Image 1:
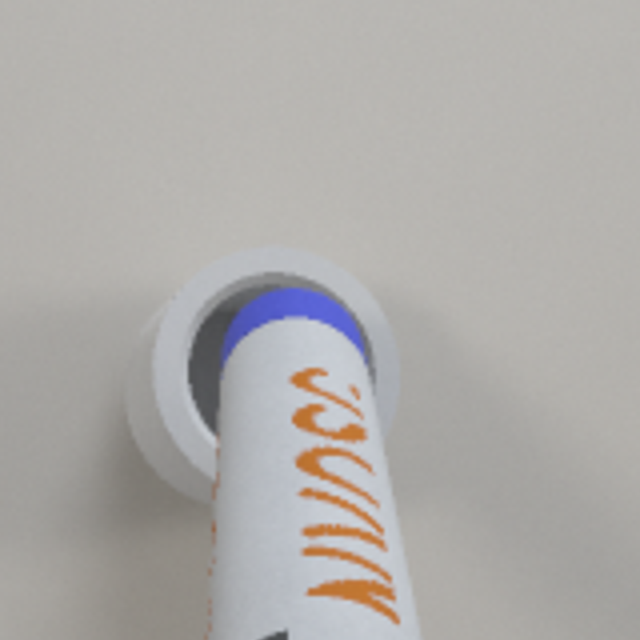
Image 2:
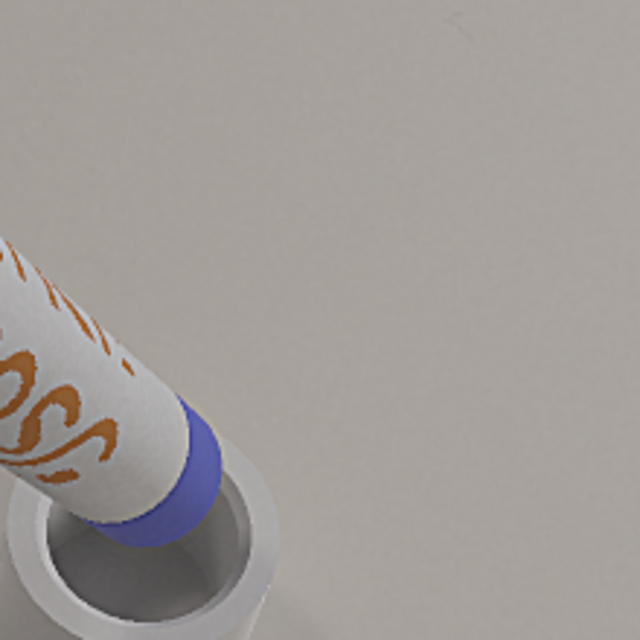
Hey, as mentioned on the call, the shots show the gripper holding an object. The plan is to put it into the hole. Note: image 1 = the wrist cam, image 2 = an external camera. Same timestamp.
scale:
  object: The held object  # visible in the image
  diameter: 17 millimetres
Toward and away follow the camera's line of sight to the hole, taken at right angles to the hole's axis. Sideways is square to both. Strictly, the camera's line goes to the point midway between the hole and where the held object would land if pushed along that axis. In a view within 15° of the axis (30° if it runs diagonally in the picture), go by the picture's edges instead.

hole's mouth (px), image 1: [278, 371]
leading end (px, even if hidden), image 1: [292, 353]
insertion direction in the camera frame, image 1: [-0.23, 0.13, 0.96]
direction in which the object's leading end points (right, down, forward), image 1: [0.00, -0.32, 0.95]
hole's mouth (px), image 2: [143, 529]
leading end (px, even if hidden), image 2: [153, 476]
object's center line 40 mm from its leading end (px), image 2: [20, 373]
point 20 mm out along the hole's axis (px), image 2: [167, 444]
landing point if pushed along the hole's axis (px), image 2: [141, 520]
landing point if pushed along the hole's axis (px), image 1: [271, 365]
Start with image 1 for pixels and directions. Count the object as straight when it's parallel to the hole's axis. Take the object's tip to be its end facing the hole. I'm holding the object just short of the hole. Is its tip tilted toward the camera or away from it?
Away from the camera.
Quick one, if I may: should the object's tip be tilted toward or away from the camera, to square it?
Toward
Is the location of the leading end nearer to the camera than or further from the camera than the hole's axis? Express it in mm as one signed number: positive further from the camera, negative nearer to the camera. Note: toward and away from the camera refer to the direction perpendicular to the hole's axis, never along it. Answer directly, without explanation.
-0.5
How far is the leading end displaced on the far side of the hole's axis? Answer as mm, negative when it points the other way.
-0.5
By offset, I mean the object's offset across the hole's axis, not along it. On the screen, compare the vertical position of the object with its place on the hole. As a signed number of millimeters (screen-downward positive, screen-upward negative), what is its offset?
-1.1 mm
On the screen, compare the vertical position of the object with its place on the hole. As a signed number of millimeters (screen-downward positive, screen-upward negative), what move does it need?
+1.1 mm
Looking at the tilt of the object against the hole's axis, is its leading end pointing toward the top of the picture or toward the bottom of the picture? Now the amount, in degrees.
up, 17°
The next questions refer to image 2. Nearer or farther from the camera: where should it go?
nearer
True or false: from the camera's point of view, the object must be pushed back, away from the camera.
False
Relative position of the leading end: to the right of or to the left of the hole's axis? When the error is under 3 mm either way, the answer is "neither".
neither
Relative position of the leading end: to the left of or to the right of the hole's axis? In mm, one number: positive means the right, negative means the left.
-0.6
